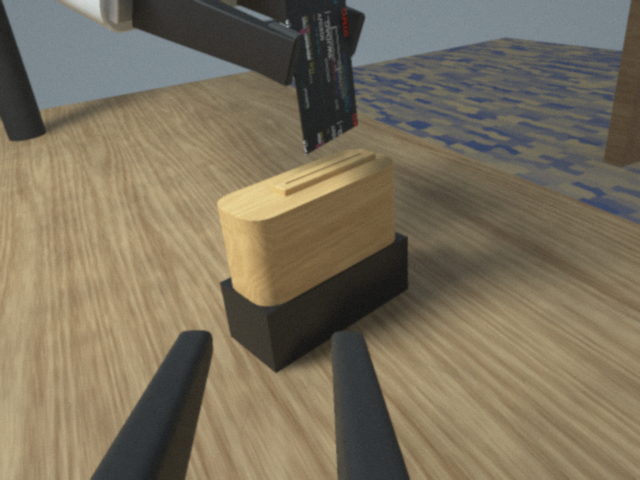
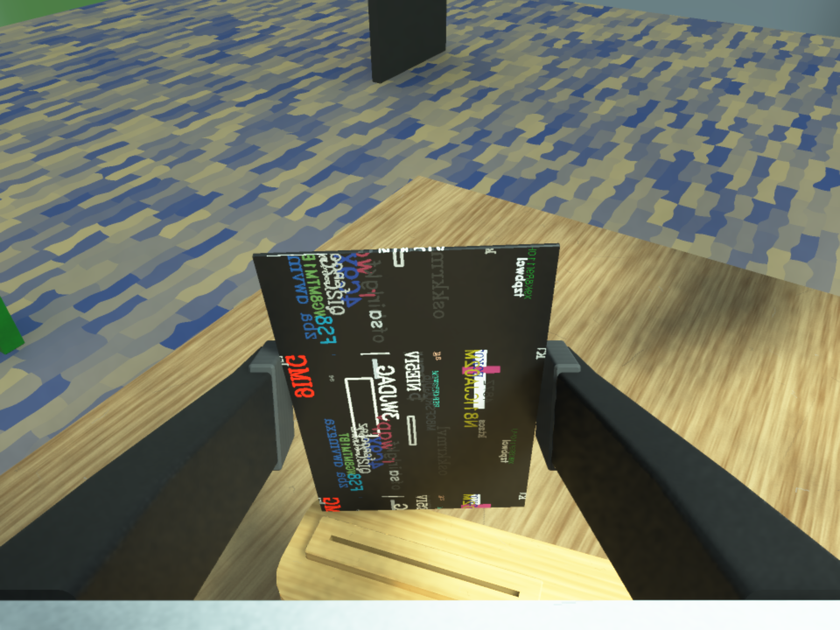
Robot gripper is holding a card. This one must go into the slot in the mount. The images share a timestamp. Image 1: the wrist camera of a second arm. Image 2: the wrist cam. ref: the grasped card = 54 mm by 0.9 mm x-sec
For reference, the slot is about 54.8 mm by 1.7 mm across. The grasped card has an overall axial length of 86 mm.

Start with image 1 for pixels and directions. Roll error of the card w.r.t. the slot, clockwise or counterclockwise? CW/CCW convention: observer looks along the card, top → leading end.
Counterclockwise

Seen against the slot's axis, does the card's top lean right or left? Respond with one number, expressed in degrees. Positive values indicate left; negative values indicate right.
2

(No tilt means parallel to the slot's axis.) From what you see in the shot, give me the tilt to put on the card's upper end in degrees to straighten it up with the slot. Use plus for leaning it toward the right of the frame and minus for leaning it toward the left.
2°

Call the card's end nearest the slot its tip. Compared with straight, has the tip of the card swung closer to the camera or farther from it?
closer

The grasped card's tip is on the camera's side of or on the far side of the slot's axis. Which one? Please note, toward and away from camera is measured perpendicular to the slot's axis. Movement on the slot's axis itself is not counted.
Camera's side

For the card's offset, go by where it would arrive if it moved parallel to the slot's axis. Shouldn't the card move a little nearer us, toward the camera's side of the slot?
No
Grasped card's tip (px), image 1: (333, 139)
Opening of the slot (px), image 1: (325, 167)
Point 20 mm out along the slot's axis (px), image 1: (322, 131)
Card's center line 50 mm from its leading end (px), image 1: (321, 37)
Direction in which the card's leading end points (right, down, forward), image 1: [0.14, 0.91, 0.40]
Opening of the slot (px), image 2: (421, 564)
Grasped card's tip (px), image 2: (422, 508)
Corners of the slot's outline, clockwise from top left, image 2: (333, 535), (517, 590), (516, 596), (331, 540)
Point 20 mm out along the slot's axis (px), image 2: (420, 523)
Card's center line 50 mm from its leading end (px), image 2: (414, 384)
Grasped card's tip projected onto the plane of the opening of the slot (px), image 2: (423, 542)
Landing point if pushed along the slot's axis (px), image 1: (336, 169)

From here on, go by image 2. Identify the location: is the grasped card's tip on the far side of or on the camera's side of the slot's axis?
Far side

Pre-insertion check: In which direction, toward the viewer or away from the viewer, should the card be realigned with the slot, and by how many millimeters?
Toward the viewer, 7 mm

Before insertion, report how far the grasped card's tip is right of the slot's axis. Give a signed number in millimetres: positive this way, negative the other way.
1
